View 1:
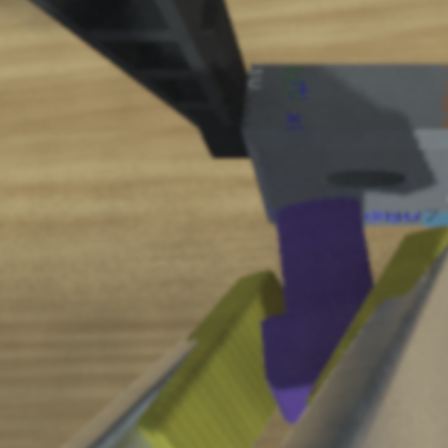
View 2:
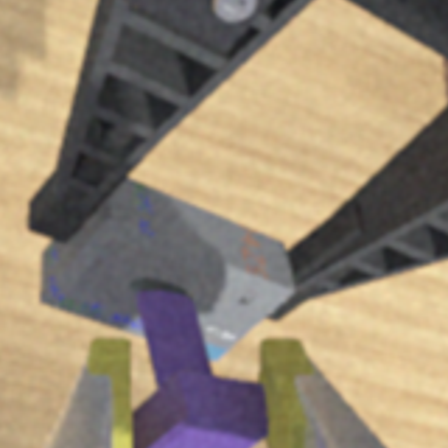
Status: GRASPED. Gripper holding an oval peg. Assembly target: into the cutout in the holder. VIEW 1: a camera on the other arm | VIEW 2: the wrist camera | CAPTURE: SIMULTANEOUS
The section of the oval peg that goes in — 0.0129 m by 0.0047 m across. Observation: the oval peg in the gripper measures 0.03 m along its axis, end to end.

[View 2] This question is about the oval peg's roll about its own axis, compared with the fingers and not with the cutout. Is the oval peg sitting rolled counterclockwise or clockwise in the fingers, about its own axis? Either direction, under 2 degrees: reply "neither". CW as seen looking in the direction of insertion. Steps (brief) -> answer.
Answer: Across its leading end, its midline runs from (137, 294) to (193, 305)
Square in the fingers, that would run from (131, 305) to (199, 294)
So it's rolled about 32° clockwise
Final answer: Clockwise
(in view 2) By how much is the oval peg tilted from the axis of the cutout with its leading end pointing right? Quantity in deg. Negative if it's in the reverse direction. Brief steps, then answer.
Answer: Leading end at (165, 300)
20 mm back along its center line: (189, 397)
If it were straight, that would be at (173, 392)
The difference has a component of 15.6 px right
At about 5.96 px/mm, that's 15.6 / 5.96 = 2.6 mm
Its rear end leans asin(2.6 / 20) = 7° that way, so its leading end points left
Final answer: -7
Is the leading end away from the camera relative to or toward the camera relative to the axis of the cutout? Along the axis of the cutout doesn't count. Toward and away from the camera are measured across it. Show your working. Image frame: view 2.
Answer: View 2: leading end at (165, 300), cutout at (163, 293)
View 1: leading end at (317, 207), cutout at (365, 181)
Let g be the gap along the axis, d the offset away from view 2's camera, and s the offset to the right in view 2
s ≈ 0.2 mm
In view 2 it looks 1.3 mm out along the axis: 0.77 g + 0.64 d = 1.3
In view 1 it looks -7.2 mm across the axis (right is positive): 0.63 d + 0.78 s = -7.2
Solving: g = 11.4 mm, d = -11.7 mm
Final answer: Toward
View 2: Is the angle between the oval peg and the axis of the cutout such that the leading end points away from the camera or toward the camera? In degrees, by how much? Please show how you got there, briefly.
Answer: Leading end at (165, 300)
20 mm back along its center line: (189, 397)
If it were straight, that would be at (173, 392)
The difference has a component of 7.5 px away from the camera
At about 3.28 px/mm, that's 7.5 / 3.28 = 2.3 mm
Its rear end leans asin(2.3 / 20) = 7° that way, so its leading end points toward the camera
Final answer: Toward, 7 degrees
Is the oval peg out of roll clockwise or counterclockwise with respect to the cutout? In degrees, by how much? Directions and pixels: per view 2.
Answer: 0 degrees
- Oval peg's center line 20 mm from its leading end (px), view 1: (334, 328)
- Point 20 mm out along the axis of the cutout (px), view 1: (362, 287)
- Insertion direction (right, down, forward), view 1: [0.02, -0.88, 0.47]
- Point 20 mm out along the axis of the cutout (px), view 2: (171, 376)
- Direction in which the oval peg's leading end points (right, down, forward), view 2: [-0.19, -0.81, 0.56]
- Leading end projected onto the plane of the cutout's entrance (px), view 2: (161, 254)
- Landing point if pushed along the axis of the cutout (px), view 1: (321, 146)
